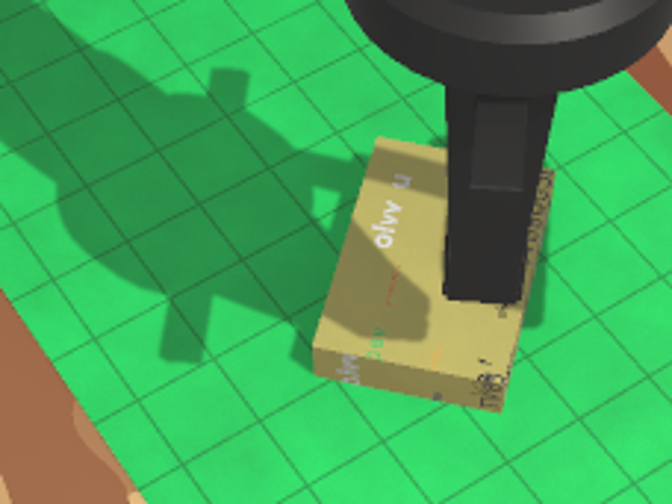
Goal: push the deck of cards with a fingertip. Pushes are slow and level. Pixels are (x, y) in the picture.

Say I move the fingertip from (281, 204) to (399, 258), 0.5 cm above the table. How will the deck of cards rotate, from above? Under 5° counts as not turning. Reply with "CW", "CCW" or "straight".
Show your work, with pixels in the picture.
In the picture, it goes mostly right.
The center of mass is at (437, 271). Projected to the push's height, it's at (437, 278).
The push's line passes through the center of mass.
Pushing right, through the center of mass, slides it with almost no turn.
Answer: straight
